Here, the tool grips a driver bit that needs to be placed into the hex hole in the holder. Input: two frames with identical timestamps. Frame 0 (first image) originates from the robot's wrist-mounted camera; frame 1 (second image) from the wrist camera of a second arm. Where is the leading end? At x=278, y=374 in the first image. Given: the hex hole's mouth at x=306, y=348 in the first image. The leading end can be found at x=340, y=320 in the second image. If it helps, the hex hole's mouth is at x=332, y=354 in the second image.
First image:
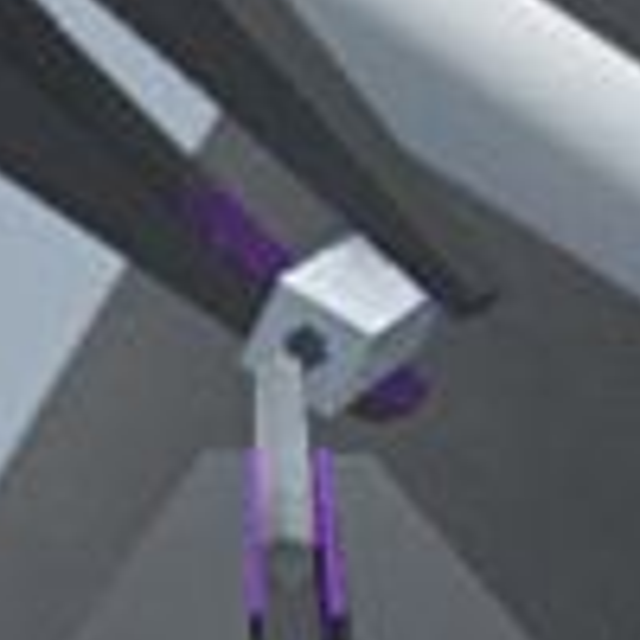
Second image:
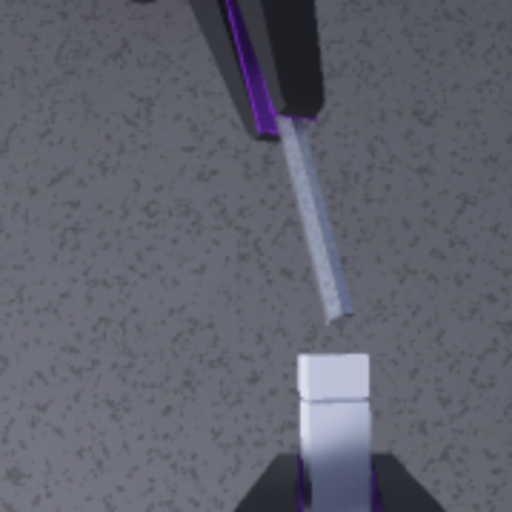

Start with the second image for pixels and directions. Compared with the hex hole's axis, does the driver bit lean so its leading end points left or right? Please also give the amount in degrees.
Right, 12 degrees
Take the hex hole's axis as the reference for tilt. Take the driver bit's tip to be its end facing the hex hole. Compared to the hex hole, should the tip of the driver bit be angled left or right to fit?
Left.
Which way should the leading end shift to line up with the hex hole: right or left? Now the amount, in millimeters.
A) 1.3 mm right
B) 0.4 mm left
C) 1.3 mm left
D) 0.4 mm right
C
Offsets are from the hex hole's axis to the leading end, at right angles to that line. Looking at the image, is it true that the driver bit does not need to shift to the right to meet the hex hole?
Yes
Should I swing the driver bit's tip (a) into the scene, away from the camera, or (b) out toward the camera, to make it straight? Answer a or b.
a
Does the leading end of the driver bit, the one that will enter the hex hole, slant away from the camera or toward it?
toward
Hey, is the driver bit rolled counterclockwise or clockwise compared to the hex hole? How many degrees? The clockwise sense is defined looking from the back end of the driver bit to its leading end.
Unclear from this view: somewhere between 6 degrees clockwise and 25 degrees counterclockwise. A closer look or another angle would help.
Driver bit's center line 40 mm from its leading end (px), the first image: x=286, y=530
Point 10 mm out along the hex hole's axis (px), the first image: x=266, y=376
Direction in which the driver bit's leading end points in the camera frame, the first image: [0.00, -0.34, 0.94]
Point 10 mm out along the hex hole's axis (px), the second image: x=330, y=288
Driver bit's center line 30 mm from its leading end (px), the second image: x=296, y=151
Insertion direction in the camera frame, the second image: [0.03, 0.99, 0.12]
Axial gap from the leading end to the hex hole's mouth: 5.2 mm
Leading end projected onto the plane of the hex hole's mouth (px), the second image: x=341, y=354
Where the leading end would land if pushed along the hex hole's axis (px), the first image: x=298, y=360
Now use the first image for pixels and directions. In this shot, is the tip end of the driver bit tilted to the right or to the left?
It's tilted to the left.
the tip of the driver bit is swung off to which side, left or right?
left
